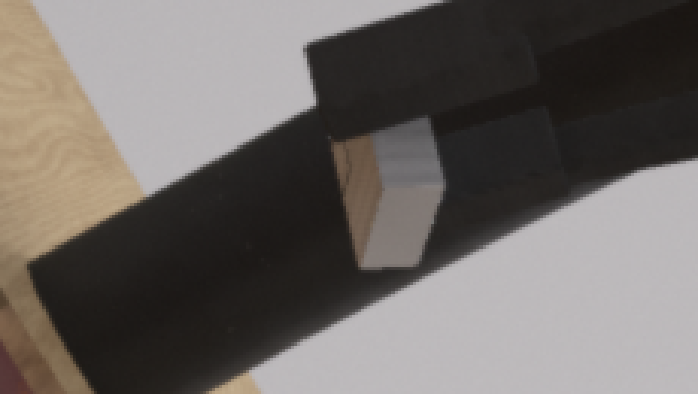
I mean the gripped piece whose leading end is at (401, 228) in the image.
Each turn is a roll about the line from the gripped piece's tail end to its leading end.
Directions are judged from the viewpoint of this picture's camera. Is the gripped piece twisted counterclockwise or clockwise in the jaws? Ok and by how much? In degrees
clockwise, 25°

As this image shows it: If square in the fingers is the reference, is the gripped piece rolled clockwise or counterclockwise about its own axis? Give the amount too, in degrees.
clockwise, 25°
